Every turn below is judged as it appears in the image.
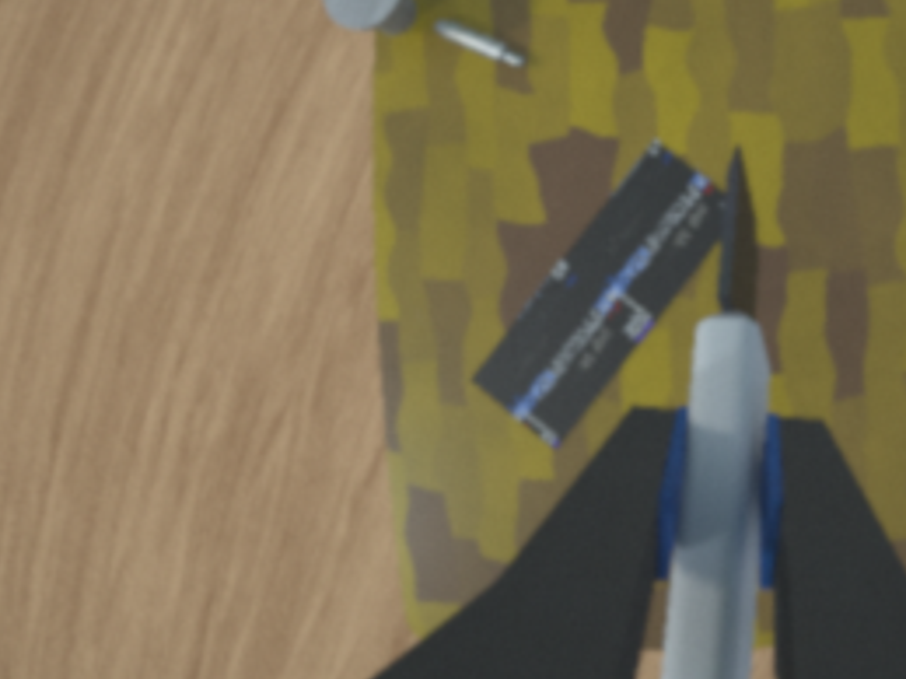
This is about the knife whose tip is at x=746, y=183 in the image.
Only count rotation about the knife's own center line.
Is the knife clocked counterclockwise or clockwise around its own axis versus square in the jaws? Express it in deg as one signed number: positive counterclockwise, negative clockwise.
11
